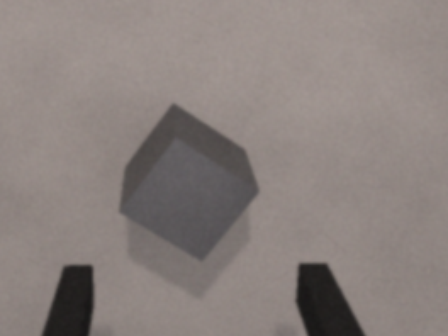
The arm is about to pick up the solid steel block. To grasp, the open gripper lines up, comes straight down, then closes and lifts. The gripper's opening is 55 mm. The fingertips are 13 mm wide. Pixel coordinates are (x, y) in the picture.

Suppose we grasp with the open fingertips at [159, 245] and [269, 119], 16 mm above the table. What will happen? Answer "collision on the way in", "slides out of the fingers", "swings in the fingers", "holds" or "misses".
holds
